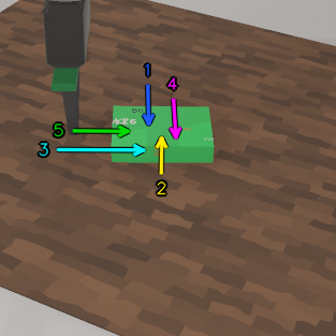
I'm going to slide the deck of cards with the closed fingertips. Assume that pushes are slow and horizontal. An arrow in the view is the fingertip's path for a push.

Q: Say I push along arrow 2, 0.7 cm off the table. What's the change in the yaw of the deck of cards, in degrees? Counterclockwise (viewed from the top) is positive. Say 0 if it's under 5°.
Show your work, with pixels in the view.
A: The push goes from [161, 173] to [161, 138].
In the view, it goes mostly up.
The center of mass is at [161, 133].
The push's line passes through the center of mass.
Pushing up, through the center of mass, slides it with almost no turn.
Answer: 0
